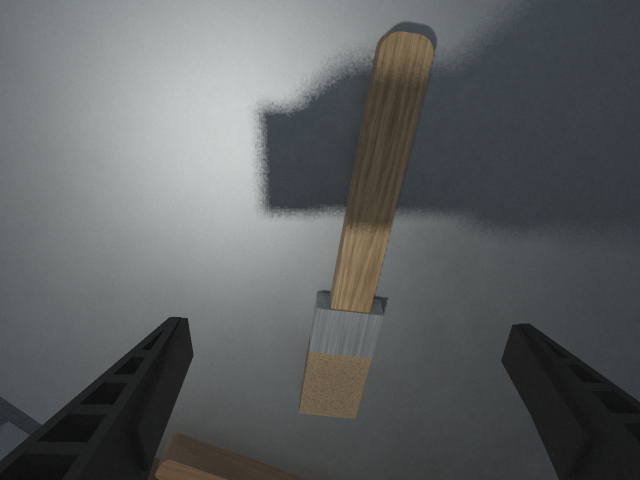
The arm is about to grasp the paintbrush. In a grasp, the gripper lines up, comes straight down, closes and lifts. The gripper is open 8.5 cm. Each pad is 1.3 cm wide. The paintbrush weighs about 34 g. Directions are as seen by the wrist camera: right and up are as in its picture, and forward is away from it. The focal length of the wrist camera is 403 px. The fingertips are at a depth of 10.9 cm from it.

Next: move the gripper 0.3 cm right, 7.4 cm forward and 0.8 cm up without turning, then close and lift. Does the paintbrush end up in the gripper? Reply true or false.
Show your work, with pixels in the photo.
Open fingertips: (250, 279) and (437, 282)
Their height above the table: 0.6 cm
Way in: clear.
The fingers overlap it by 0.6 cm from their tips.
Width at the pads: 1.8 cm
Once gripped, the pads press on it head-on.
Weight: about 34 g
Center of mass: (353, 285), 0.2 cm horizontally from the middle of where it's gripped
The pads can hold that.
Answer: true
